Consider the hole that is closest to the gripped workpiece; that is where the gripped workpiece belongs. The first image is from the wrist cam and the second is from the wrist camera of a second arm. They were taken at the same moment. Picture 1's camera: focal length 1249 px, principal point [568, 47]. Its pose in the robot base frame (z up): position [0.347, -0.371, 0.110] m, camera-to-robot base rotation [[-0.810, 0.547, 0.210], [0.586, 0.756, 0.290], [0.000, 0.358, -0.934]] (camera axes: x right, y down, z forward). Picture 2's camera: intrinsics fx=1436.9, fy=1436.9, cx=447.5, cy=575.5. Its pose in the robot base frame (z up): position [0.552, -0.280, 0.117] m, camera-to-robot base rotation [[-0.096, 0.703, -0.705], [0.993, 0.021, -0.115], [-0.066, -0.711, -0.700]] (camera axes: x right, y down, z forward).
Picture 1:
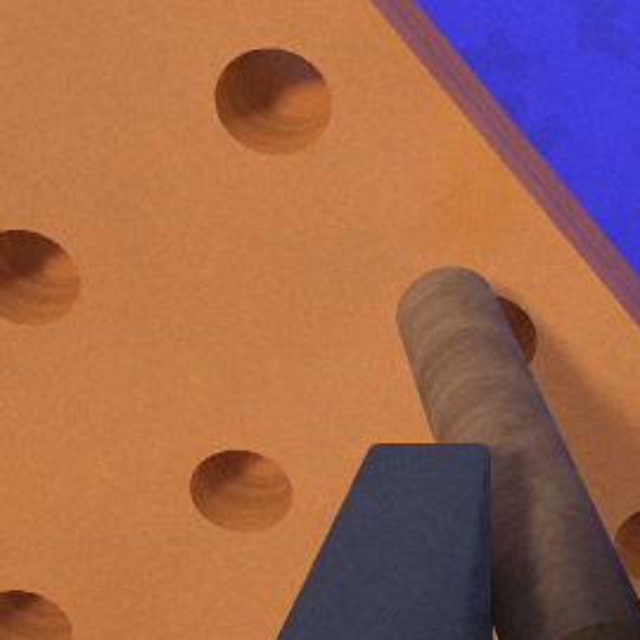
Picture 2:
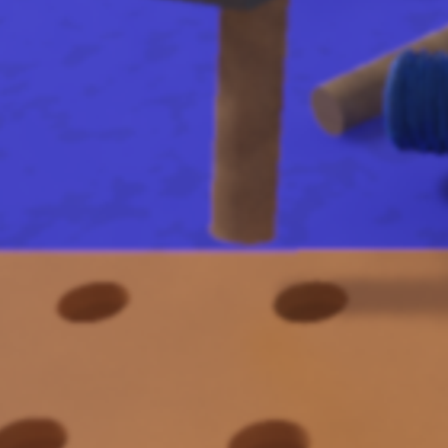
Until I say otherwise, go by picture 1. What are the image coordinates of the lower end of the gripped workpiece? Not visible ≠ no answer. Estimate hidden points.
[446, 311]

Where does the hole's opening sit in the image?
[483, 340]

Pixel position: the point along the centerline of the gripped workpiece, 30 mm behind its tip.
[543, 557]

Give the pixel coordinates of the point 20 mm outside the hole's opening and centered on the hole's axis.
[466, 487]

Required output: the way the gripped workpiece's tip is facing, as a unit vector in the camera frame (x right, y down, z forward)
[-0.29, -0.33, 0.90]

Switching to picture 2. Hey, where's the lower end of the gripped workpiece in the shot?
[243, 234]

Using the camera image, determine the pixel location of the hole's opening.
[310, 301]

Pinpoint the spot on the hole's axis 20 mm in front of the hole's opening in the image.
[288, 165]

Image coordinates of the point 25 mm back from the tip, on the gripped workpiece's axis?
[253, 36]

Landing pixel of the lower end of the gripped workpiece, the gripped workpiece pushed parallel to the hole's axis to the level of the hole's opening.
[253, 288]

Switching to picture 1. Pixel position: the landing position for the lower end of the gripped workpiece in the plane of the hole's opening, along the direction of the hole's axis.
[454, 260]

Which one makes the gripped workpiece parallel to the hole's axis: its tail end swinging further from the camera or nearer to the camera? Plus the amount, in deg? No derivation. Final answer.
Further, 3°

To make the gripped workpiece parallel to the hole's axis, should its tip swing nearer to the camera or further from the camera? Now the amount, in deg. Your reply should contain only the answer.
Nearer, 3°

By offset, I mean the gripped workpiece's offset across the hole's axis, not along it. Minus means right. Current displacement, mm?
4 mm

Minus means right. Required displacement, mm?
-4 mm

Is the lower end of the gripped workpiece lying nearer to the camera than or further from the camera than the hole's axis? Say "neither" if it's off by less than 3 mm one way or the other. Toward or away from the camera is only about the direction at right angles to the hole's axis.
Nearer

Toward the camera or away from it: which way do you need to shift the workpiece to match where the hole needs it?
Away

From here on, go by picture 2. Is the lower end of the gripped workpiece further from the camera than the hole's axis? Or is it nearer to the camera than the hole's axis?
Further
